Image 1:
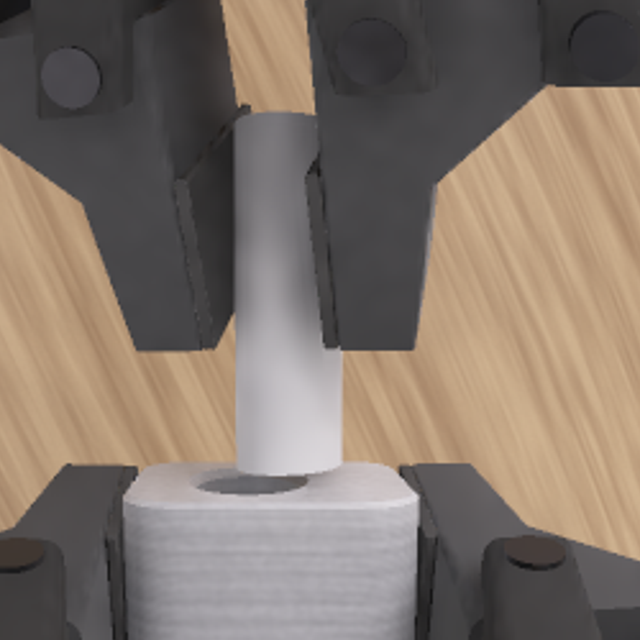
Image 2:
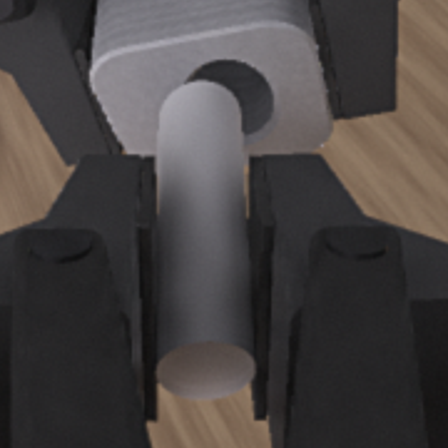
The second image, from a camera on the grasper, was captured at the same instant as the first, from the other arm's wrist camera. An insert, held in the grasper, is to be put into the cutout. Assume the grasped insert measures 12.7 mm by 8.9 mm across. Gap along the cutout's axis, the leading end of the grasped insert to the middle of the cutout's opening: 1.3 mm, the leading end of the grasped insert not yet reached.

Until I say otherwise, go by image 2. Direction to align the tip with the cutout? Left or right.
Right
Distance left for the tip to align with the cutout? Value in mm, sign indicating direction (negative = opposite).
-4
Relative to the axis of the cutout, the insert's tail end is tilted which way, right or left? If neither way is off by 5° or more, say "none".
none
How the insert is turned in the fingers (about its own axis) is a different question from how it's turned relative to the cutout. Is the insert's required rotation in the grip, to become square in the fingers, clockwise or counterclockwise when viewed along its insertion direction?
Counterclockwise
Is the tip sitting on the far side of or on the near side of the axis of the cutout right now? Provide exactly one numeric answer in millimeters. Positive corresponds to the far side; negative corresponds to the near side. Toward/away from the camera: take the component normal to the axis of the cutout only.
1
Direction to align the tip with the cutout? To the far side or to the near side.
Near side
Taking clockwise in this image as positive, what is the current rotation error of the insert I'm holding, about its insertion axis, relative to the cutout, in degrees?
+18.2°
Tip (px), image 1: [289, 464]
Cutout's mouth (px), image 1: [247, 480]
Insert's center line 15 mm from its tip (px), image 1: [288, 294]
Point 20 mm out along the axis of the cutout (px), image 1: [248, 251]
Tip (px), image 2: [199, 120]
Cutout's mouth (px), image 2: [232, 104]
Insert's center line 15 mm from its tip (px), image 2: [202, 236]
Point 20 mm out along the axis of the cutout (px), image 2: [237, 260]
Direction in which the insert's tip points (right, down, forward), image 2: [-0.03, -0.73, 0.68]
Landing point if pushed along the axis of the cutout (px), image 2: [199, 111]
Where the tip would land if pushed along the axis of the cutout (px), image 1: [289, 479]
